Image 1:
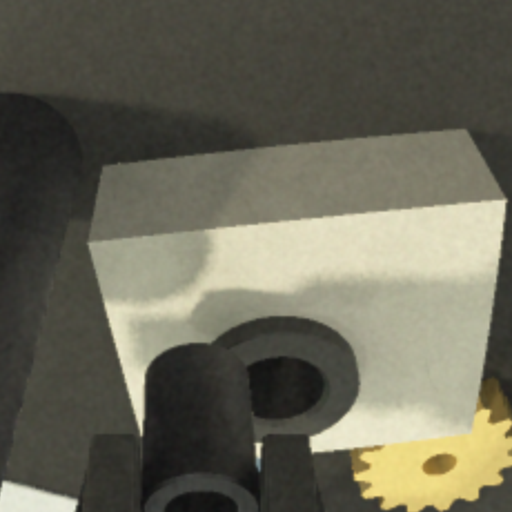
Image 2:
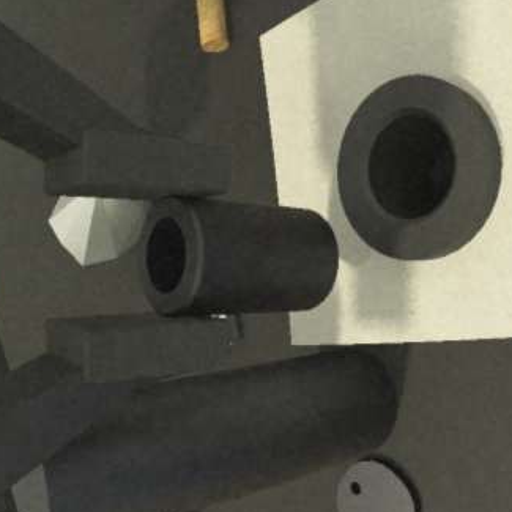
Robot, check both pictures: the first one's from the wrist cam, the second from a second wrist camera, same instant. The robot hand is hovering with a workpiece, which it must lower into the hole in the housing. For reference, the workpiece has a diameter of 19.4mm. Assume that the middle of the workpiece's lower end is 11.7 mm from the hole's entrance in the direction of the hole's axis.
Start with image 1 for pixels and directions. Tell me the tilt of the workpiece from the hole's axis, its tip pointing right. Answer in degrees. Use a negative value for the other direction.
-2
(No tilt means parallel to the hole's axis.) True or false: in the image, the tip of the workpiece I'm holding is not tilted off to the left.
False
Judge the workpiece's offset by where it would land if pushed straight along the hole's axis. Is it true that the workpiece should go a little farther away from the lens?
Yes
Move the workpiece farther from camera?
Yes
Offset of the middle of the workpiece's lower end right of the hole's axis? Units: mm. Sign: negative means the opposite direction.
-16
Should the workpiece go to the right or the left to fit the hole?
It should go to the right.
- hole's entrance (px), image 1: (278,393)
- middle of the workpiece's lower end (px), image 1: (196,380)
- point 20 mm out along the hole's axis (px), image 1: (285,468)
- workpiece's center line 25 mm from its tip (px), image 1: (200,489)
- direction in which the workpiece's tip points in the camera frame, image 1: [-0.03, -0.61, 0.79]
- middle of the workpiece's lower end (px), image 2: (300,259)
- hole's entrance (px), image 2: (405,165)
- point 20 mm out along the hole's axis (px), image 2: (335,151)
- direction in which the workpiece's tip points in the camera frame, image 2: [0.82, 0.02, 0.58]
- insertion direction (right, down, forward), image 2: [0.81, -0.01, 0.58]
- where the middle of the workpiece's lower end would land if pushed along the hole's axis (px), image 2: (340,259)
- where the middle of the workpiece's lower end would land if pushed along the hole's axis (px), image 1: (196,337)
